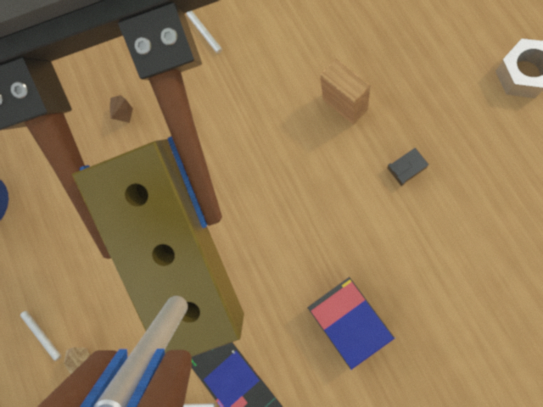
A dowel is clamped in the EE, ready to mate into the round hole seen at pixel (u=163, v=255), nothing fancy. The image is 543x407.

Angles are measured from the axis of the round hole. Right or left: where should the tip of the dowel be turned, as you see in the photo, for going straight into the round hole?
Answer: left
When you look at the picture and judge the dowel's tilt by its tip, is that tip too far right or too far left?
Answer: The tip is too far right.
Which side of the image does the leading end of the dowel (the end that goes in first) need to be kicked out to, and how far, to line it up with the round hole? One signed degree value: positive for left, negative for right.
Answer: 2°
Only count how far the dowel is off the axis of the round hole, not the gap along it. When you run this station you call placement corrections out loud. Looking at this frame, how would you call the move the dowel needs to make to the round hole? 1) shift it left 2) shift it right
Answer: 1
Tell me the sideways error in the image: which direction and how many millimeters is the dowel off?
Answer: Right, 9 mm
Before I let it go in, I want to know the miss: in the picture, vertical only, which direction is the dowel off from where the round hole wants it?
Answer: Down
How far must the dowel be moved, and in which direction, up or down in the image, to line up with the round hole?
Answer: 7 mm up
